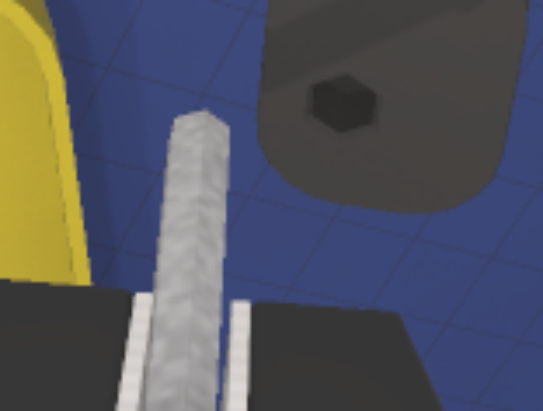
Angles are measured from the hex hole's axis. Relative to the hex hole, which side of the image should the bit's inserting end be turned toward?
Right

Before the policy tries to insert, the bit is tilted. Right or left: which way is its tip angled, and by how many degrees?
Left, 7.4 degrees

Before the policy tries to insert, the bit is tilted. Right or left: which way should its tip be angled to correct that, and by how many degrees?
Right, 7.4 degrees

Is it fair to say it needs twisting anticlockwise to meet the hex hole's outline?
Yes

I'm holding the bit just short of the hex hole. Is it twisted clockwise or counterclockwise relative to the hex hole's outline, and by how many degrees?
Clockwise, 7.3 degrees.

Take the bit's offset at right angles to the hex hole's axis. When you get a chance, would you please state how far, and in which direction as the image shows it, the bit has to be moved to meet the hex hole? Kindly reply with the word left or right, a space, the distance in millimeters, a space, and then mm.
right 9.8 mm

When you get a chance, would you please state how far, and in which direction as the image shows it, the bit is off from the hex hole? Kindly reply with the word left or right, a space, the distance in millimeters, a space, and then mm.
left 9.8 mm

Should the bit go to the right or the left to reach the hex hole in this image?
The right
